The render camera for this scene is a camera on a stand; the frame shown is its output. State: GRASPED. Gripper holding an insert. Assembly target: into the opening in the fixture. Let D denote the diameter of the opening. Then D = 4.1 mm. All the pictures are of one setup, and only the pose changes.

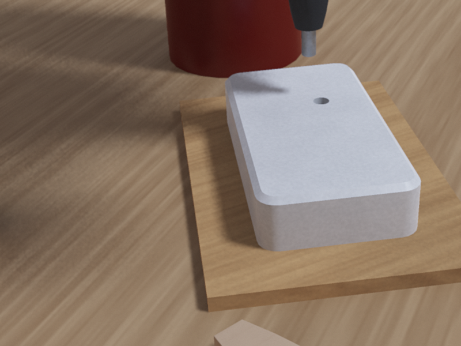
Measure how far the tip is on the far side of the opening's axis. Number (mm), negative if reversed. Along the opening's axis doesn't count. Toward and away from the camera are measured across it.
3.9

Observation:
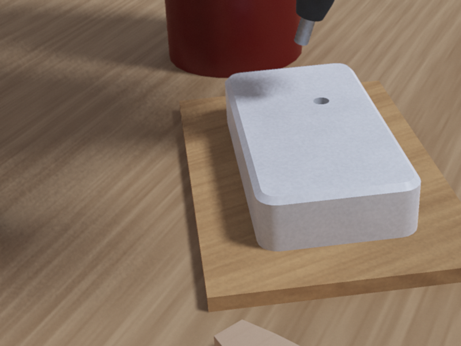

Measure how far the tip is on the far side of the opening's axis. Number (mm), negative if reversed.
0.1

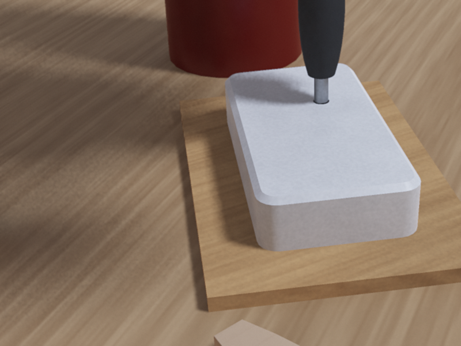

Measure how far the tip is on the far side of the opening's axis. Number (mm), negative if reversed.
0.0

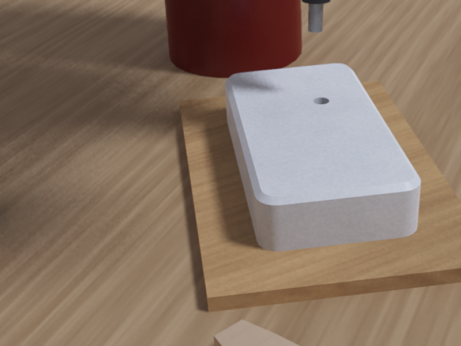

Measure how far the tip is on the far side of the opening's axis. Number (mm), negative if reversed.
3.6

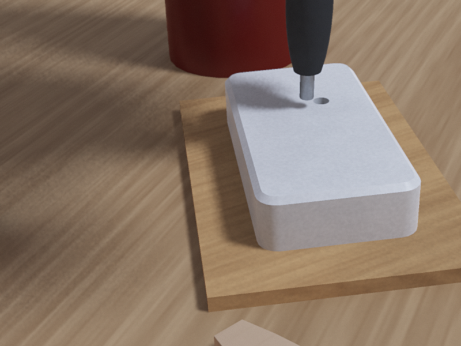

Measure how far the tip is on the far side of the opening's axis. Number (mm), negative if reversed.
-3.2

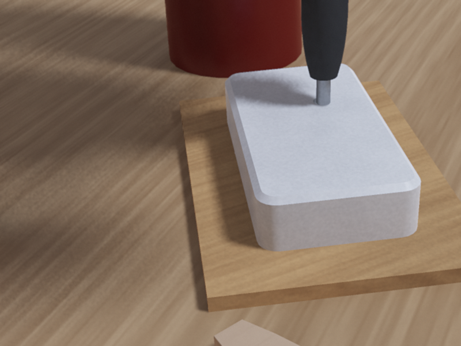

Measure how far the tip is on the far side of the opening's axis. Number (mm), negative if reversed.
-1.4

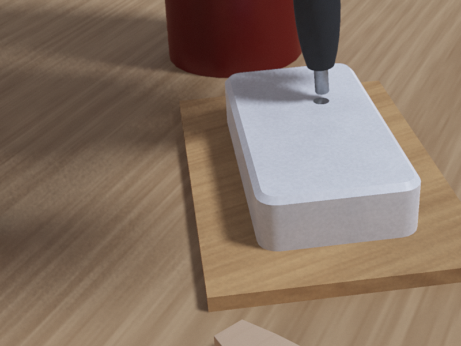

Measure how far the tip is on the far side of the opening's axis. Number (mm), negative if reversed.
1.1
